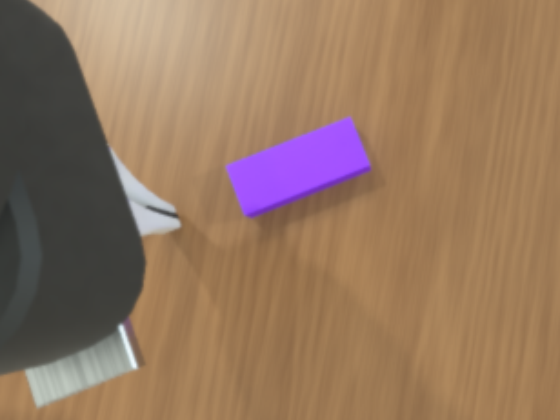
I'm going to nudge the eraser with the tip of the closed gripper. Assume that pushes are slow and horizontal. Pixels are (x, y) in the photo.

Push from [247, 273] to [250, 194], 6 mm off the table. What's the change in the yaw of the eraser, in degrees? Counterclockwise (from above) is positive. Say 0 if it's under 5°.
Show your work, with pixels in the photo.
In the photo, it goes mostly up.
The center of mass is at [300, 168].
The push's line passes left of the center of mass.
Pushing up, left of the center of mass, turns it clockwise.
Answer: -20
